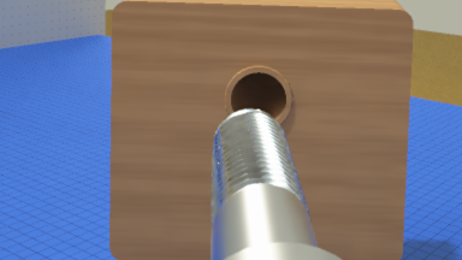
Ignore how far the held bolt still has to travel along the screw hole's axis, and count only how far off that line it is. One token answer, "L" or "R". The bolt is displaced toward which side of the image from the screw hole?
R

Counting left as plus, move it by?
3.1 mm

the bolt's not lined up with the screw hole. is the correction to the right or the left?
to the left

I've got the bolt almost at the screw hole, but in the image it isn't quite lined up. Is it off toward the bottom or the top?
top

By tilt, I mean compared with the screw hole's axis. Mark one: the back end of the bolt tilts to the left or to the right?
right

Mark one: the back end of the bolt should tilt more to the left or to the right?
left

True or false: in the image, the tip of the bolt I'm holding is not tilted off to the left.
False
